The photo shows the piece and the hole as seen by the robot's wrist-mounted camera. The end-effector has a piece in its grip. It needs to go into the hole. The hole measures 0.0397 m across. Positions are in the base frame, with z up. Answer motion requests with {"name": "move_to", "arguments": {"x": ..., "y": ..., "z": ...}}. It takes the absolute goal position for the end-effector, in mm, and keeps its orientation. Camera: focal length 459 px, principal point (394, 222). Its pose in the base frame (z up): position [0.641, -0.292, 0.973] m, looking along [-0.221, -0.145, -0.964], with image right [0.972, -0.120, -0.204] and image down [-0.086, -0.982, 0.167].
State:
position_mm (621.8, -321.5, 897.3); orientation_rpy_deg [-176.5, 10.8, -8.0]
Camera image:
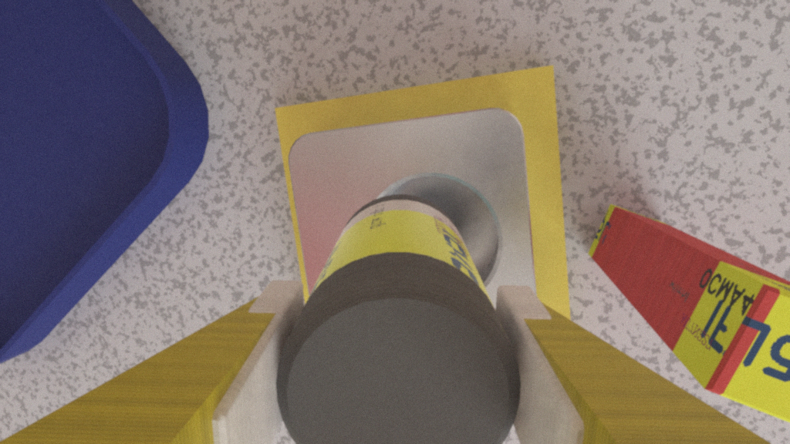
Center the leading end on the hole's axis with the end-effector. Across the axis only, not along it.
{"name": "move_to", "arguments": {"x": 628.2, "y": -321.9, "z": 897.3}}
